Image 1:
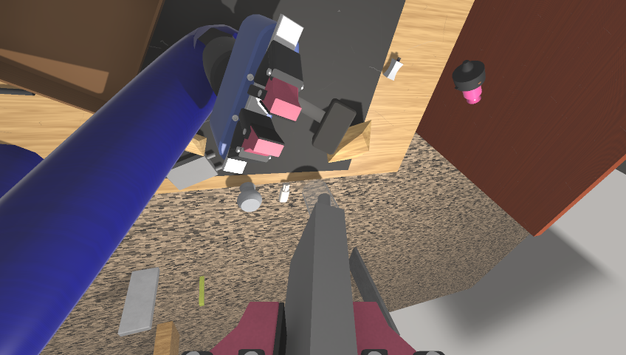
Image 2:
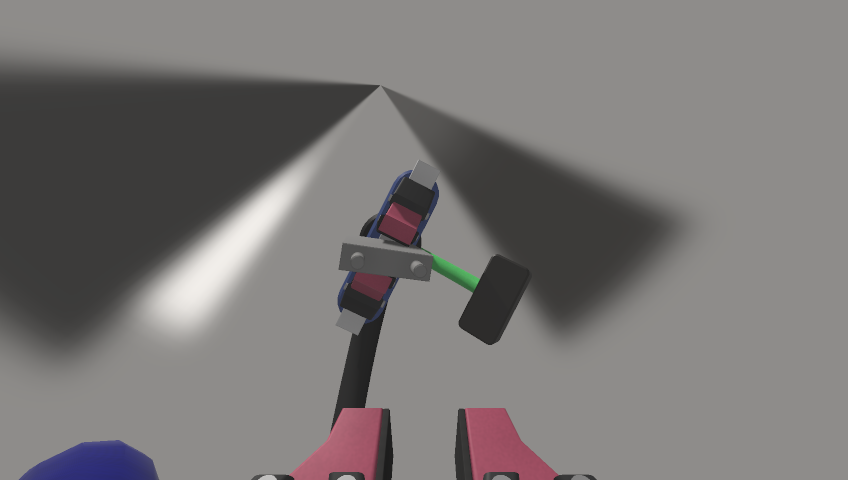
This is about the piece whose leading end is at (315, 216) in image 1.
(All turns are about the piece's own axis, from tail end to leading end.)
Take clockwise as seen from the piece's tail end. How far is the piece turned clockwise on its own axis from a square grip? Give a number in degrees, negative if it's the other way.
+17
